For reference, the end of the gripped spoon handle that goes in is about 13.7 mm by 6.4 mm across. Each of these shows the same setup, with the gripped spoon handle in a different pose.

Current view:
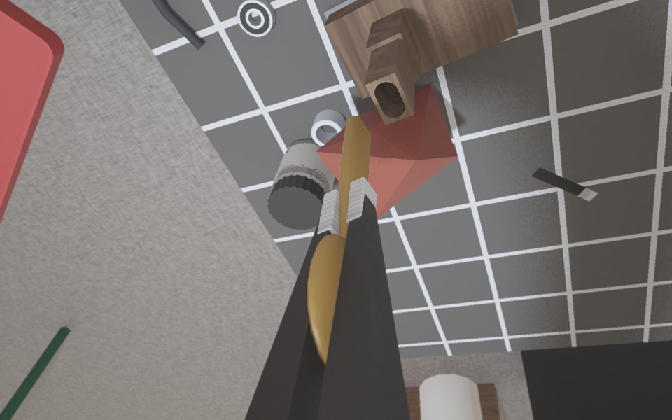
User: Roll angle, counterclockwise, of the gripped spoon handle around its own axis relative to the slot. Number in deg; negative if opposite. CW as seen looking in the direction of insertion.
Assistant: 5
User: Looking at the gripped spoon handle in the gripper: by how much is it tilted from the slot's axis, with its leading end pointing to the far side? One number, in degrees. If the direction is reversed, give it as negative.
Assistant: 2
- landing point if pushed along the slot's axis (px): [360, 115]

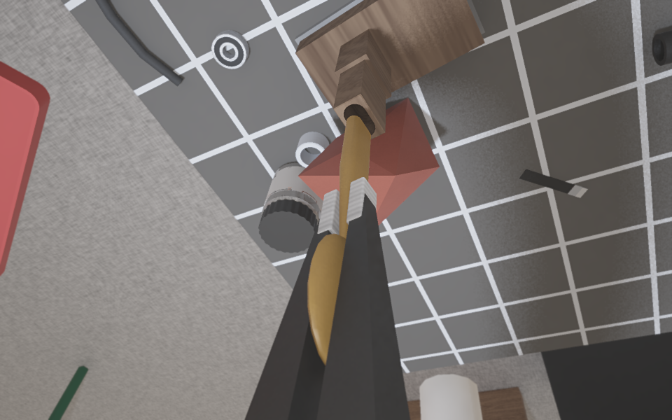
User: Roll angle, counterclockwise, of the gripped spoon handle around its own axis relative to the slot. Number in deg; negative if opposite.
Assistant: 0
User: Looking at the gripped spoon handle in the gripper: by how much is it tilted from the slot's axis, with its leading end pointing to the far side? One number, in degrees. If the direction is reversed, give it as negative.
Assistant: 0
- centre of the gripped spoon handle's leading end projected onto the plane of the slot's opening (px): [359, 121]

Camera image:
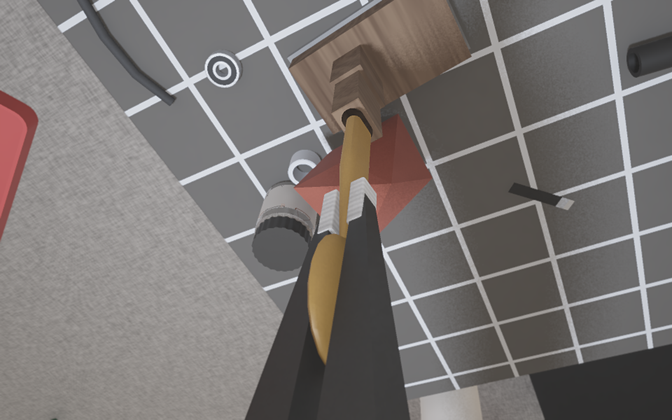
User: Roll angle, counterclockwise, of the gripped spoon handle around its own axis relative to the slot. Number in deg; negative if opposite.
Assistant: 0
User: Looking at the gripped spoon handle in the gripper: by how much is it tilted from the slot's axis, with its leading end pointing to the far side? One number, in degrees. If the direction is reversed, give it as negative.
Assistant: -5
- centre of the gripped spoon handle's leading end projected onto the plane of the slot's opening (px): [359, 120]

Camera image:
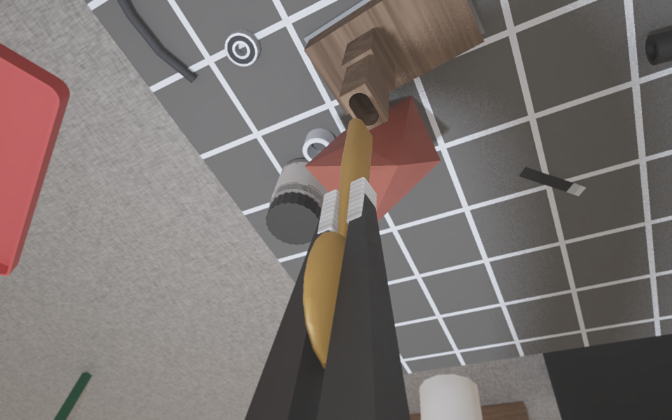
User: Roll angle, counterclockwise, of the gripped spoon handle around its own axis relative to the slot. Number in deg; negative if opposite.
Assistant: 0
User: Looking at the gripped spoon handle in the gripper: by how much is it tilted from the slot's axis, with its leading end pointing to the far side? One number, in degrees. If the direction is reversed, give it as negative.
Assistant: 0
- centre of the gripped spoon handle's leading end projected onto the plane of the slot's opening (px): [363, 109]

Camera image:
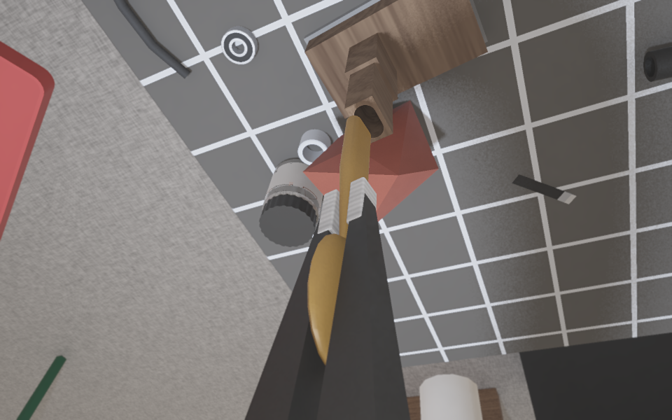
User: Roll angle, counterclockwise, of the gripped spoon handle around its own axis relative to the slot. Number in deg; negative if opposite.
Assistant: 3
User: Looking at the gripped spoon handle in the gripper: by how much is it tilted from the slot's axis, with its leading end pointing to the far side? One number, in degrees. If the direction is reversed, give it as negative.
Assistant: 0
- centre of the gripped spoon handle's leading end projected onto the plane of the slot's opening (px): [360, 112]

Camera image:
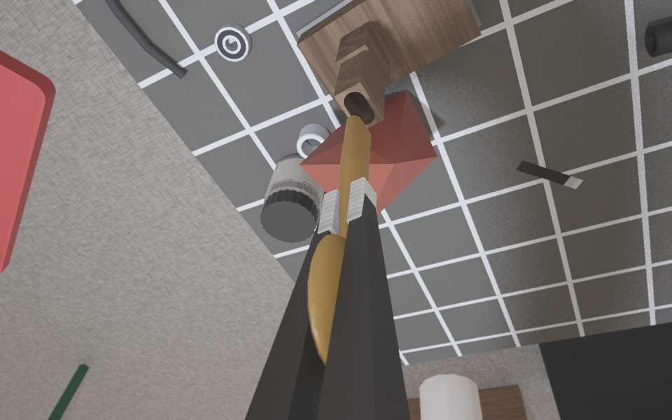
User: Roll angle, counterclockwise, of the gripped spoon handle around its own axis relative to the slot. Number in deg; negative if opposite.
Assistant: 0
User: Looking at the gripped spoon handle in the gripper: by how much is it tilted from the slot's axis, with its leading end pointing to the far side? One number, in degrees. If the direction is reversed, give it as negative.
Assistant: 0
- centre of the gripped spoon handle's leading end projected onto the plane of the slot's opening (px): [360, 111]

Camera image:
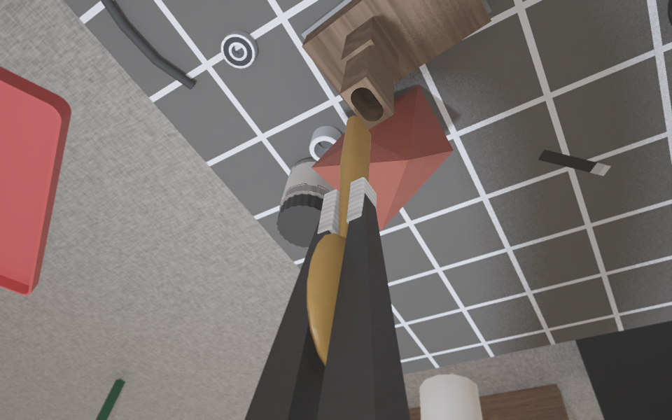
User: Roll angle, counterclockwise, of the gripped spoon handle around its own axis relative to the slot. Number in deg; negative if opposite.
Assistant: -4
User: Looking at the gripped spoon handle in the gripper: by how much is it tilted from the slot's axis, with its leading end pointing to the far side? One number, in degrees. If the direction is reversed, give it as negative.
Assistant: 0
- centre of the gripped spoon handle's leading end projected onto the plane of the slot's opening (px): [360, 116]

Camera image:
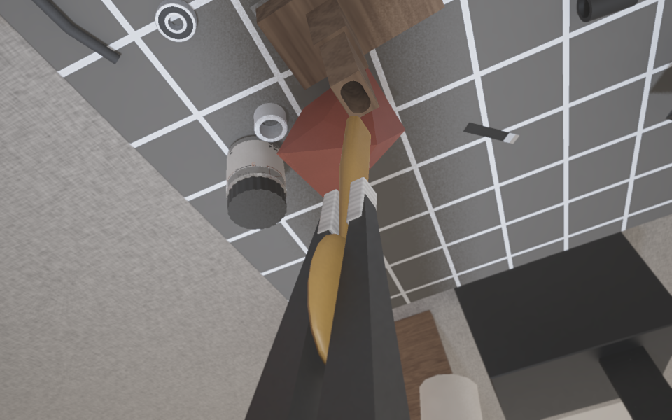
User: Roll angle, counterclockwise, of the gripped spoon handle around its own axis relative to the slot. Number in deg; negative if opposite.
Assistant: 4
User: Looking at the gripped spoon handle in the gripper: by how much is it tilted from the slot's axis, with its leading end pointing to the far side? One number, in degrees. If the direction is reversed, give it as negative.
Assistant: 10
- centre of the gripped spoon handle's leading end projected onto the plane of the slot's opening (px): [354, 110]
